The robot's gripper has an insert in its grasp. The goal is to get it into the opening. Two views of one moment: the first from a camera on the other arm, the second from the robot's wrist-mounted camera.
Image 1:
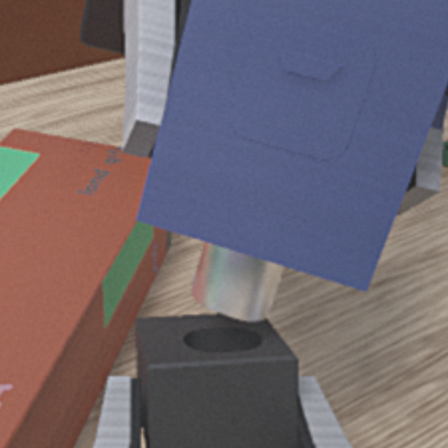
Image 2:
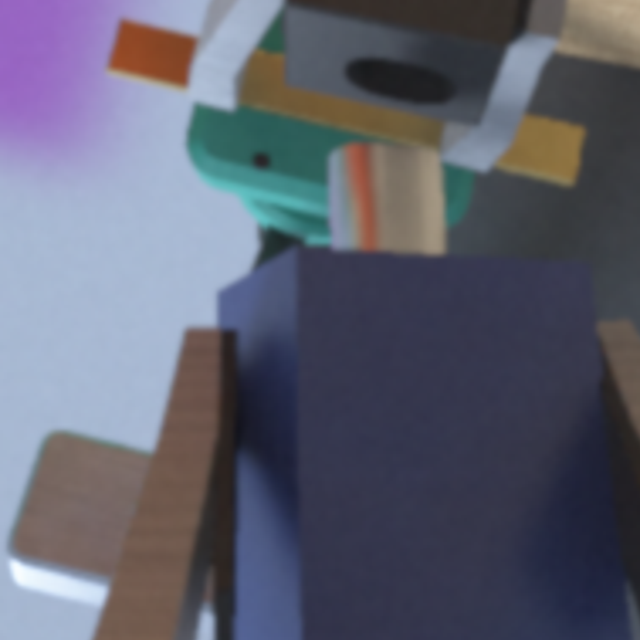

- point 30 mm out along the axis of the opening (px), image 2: (355, 285)
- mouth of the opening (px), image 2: (399, 81)
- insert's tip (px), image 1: (228, 303)

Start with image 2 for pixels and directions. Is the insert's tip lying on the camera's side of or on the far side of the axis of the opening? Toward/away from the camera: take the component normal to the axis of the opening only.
far side

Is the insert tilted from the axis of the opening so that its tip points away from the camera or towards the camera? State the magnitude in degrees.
7 degrees towards

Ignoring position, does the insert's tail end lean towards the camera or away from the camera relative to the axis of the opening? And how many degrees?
7 degrees away
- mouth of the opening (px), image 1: (222, 339)
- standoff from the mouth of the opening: 9 mm

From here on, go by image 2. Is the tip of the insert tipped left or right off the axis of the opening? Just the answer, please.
left

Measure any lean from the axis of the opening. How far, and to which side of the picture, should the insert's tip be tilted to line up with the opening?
14° to the right
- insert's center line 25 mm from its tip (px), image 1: (265, 185)
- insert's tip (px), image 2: (384, 154)
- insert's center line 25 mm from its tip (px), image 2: (393, 338)

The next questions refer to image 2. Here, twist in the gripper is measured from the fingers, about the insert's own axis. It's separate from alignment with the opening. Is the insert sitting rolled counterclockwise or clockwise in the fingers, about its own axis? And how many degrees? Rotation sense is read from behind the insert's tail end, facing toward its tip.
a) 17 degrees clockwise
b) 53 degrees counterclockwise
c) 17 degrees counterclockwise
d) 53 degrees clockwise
a
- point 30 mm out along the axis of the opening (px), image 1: (223, 198)
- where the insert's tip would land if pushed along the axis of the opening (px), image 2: (397, 95)

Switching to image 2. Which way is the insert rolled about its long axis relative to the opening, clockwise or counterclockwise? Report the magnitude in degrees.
19 degrees clockwise
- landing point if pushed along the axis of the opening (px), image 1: (228, 348)
